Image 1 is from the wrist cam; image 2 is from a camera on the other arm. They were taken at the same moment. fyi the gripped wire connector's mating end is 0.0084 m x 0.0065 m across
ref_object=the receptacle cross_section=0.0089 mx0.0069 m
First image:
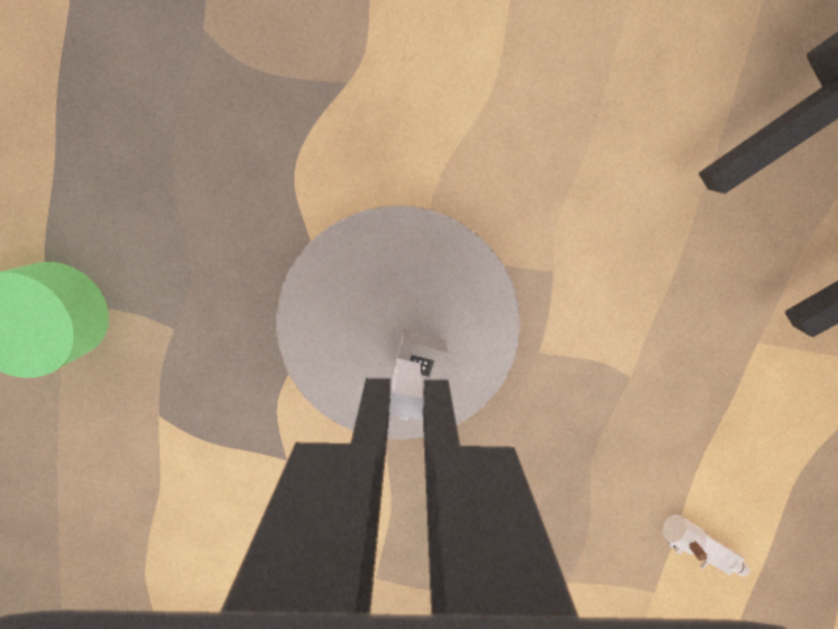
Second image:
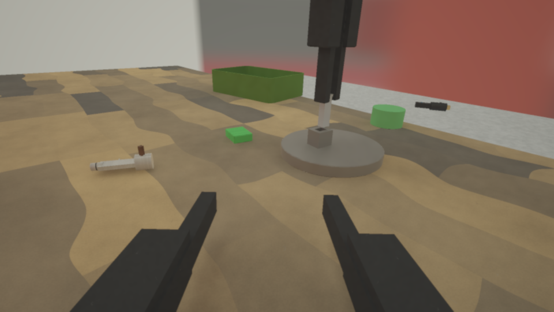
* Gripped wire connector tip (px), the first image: (406, 368)
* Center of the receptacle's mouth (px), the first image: (420, 366)
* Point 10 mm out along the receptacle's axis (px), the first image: (421, 376)
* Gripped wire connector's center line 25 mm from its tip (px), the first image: (406, 399)
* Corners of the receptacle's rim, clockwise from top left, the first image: (411, 354), (434, 360), (429, 377), (406, 371)
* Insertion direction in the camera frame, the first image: [-0.02, -0.27, 0.96]
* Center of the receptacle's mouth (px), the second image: (320, 129)
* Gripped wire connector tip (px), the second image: (323, 126)
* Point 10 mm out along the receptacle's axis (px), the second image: (321, 118)
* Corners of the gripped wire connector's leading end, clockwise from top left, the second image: (317, 125), (323, 124), (329, 126), (322, 127)
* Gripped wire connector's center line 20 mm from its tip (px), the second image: (325, 104)
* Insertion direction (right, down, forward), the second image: [-0.03, 0.91, 0.40]
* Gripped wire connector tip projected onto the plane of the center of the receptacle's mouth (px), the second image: (323, 128)
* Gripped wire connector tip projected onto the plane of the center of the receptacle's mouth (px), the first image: (406, 366)

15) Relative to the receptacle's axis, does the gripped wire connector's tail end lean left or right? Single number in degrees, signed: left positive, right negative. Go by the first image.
0

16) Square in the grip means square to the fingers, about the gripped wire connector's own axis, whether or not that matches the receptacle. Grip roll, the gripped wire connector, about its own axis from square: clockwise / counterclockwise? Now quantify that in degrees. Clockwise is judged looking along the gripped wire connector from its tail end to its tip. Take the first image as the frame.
Clockwise, 12°

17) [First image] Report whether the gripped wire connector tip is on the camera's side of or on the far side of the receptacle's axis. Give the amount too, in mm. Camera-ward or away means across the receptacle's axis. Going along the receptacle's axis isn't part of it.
Far side, 0.1 mm

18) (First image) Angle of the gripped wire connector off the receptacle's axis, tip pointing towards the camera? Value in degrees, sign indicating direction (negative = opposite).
0

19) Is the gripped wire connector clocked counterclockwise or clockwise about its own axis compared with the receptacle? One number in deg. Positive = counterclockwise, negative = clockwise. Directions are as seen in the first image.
2

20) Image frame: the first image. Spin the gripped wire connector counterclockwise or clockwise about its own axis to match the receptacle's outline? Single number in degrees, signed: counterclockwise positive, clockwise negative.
-2

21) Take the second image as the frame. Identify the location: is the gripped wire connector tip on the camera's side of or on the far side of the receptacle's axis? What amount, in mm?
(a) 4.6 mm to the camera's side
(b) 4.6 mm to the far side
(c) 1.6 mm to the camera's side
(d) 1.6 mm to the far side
b
